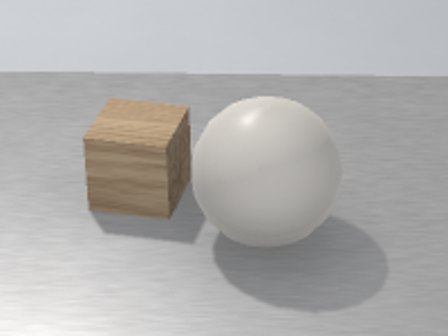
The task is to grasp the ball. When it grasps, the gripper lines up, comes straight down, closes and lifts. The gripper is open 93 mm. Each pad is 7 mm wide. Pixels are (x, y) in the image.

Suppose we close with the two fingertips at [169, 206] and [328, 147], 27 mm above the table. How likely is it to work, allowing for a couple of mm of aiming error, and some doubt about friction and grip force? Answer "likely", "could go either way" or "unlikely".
likely
